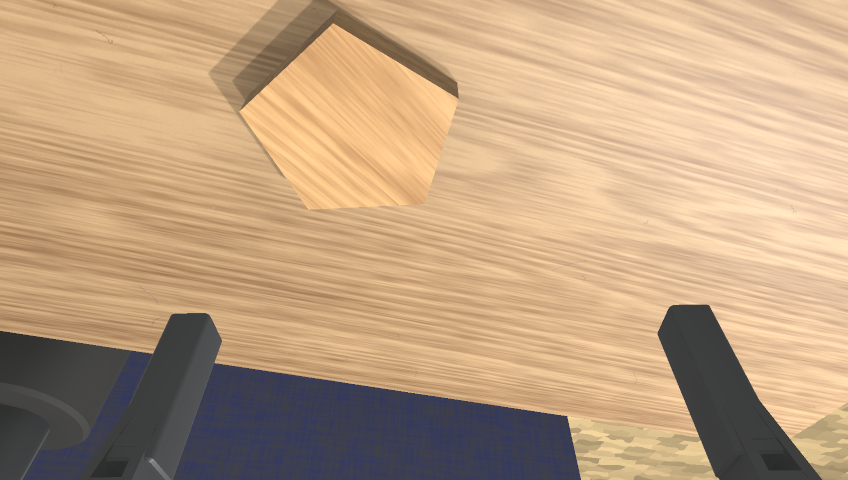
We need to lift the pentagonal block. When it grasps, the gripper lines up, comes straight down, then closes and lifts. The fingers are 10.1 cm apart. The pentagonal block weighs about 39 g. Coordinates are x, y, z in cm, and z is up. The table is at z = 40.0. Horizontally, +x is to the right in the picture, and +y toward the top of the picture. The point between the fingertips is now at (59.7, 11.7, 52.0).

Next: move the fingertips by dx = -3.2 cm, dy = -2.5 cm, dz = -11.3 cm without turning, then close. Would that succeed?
Yes
